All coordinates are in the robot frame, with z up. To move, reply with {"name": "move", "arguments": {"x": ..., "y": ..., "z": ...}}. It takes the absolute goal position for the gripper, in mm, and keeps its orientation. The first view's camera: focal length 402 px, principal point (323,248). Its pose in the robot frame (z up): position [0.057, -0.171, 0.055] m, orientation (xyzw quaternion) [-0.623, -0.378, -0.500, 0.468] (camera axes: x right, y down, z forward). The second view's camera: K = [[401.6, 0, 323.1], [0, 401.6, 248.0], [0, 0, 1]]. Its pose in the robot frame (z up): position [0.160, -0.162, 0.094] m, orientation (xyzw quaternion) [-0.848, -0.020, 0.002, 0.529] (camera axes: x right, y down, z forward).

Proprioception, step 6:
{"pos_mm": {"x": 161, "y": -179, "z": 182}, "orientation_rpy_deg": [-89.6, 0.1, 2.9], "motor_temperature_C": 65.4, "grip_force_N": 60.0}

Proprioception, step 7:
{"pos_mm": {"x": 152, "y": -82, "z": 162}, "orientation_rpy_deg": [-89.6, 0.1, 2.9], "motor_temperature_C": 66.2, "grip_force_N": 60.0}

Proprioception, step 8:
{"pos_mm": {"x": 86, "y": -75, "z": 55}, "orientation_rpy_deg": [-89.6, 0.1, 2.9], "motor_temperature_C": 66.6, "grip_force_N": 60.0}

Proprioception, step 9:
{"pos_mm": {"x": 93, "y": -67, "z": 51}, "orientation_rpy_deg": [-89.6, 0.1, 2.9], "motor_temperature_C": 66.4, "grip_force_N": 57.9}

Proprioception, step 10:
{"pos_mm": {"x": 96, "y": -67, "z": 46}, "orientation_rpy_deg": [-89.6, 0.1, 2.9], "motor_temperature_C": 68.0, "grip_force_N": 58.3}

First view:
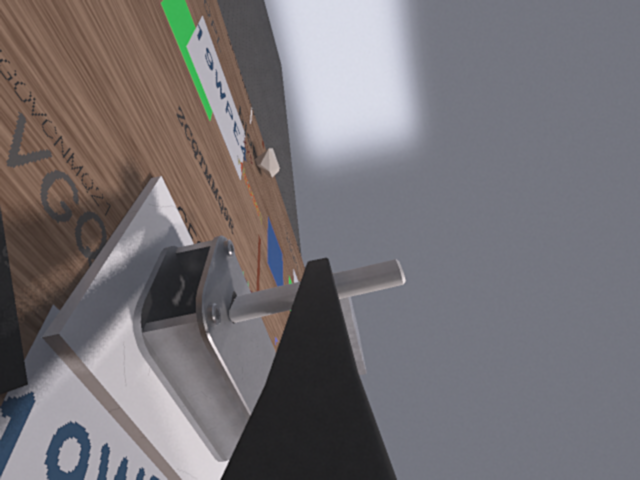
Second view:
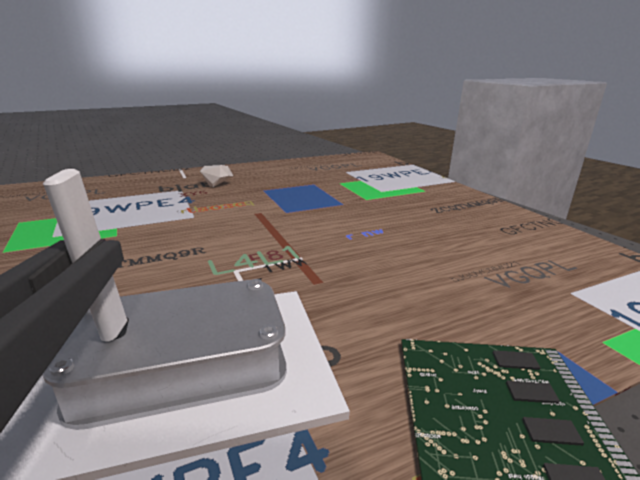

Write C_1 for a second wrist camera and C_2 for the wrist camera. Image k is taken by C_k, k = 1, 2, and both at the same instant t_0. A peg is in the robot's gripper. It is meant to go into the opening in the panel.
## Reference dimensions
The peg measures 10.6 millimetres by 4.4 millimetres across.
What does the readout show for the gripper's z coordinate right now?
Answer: 46
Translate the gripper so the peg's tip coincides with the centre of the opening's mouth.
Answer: {"name": "move", "arguments": {"x": 96, "y": -65, "z": 46}}
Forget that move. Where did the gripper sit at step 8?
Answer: {"x": 86, "y": -75, "z": 55}
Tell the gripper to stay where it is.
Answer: {"name": "move", "arguments": {"x": 96, "y": -67, "z": 46}}
